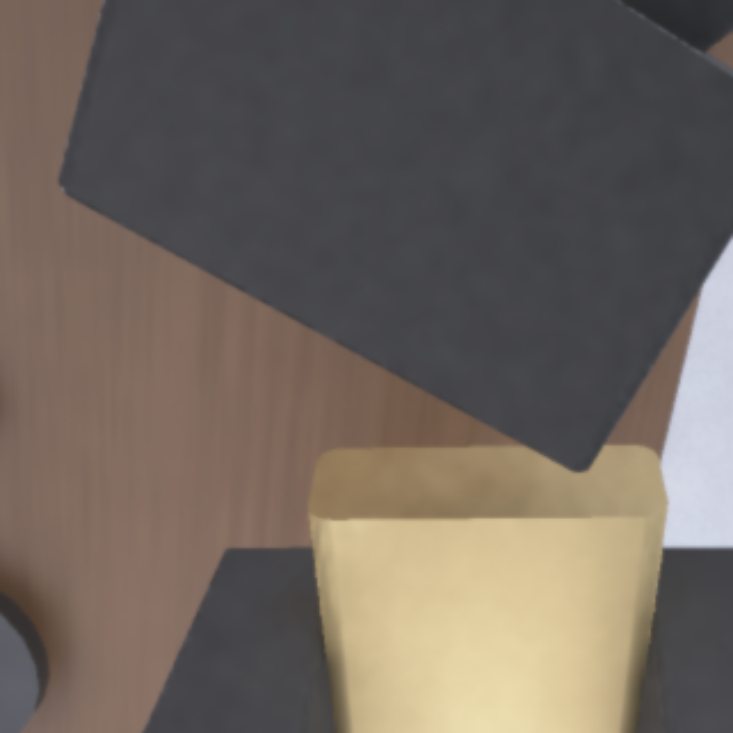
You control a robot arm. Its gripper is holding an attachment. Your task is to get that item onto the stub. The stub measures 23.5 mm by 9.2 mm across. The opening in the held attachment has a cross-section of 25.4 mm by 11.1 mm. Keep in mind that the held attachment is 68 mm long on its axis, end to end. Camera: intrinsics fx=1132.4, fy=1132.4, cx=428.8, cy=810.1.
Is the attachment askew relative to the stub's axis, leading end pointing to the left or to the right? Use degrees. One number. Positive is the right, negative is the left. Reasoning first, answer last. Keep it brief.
Leading end at (356, 302)
10 mm back along its center line: (433, 125)
If it were straight, that would be at (341, 106)
The difference has a component of 90.1 px to the right
At about 19.03 px/mm, that's 90.1 / 19.03 = 4.7 mm
Its rear end leans asin(4.7 / 10) = 28° that way, so its leading end points to the left
So: -28
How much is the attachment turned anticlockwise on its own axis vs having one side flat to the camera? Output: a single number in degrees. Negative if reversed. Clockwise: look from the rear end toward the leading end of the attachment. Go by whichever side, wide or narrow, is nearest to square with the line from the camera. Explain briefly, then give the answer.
Across its leading end, its midline runs from (103, 161) to (585, 429)
Square to the camera, that would run from (100, 163) to (585, 426)
So it's rolled about 2° clockwise
So: -2
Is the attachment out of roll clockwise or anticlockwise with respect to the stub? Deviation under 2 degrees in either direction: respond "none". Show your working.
Across its leading end, its midline runs from (103, 161) to (585, 429)
Matched to the stub, that would run from (95, 167) to (584, 419)
So it's rolled about 6° clockwise
So: Clockwise
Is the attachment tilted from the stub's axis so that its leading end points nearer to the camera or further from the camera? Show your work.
If it were straight, the attachment would be seen about 68° from end-on
It's seen about 74° from end-on
Its rear end leans 74 - 68 = 6° further from the camera, so its leading end points nearer to the camera
So: Nearer
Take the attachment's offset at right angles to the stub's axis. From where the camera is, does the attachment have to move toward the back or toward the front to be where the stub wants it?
back
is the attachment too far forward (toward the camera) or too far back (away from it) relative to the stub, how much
too far forward, 1.1 mm
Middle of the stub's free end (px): (487, 481)
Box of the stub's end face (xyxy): [305, 444, 671, 520]
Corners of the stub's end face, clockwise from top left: (319, 448), (656, 444), (671, 517), (305, 520)
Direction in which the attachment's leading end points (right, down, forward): [-0.45, 0.68, 0.58]
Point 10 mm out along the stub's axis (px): (488, 332)
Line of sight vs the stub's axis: 60 degrees
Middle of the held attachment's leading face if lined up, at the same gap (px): (488, 289)
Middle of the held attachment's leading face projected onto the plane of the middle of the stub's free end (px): (370, 494)
